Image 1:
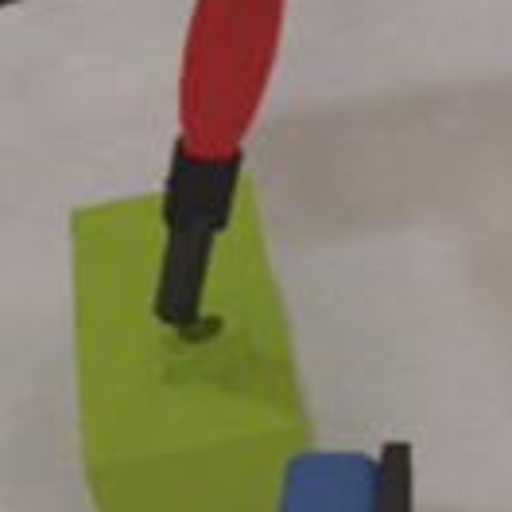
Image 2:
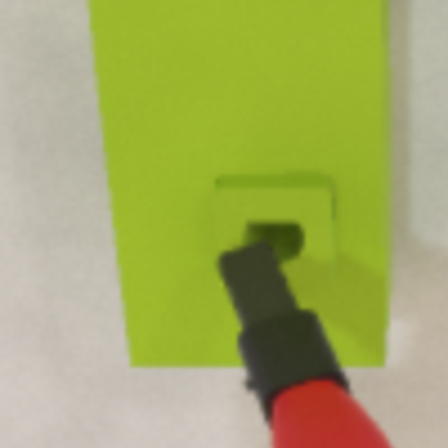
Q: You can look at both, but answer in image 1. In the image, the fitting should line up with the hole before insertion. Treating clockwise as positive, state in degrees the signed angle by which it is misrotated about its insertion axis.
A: -8.8°
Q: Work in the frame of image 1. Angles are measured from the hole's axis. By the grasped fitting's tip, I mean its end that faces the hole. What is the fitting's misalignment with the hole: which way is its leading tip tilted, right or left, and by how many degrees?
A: Left, 18.6 degrees
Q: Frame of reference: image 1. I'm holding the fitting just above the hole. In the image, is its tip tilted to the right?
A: No
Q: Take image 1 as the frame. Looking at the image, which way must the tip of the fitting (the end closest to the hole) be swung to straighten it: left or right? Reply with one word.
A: right
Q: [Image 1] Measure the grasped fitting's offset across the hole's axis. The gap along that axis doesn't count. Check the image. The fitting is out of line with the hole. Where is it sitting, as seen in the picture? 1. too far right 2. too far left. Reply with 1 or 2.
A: 2
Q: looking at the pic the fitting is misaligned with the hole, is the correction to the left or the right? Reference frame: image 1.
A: to the right
